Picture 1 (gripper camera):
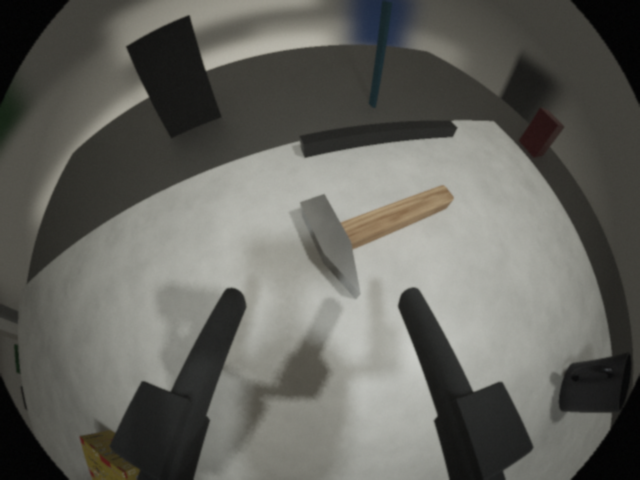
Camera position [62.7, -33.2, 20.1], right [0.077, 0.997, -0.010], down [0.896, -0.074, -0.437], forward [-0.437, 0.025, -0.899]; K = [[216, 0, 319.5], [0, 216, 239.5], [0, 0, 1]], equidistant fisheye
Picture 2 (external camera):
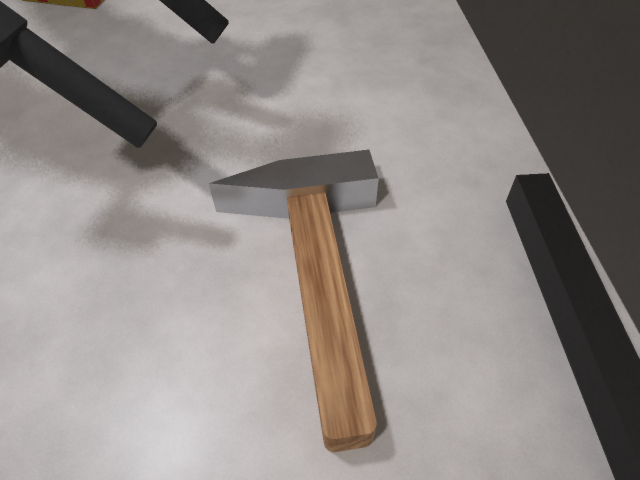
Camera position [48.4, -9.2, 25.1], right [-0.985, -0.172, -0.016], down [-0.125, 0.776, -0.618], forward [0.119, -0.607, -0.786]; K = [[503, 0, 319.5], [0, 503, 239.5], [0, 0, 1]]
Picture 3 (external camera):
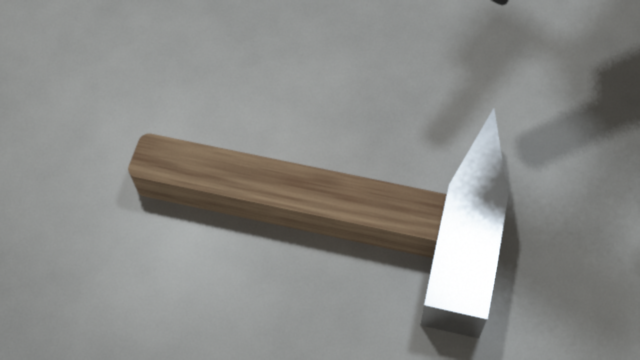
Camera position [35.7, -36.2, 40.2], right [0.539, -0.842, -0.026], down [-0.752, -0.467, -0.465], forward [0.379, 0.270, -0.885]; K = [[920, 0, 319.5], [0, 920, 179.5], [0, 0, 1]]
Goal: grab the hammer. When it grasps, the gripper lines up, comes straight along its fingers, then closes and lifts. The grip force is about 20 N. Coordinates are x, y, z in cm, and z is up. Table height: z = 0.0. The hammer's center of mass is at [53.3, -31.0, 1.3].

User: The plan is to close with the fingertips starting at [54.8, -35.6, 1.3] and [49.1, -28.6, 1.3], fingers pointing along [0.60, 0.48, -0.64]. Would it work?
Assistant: Yes
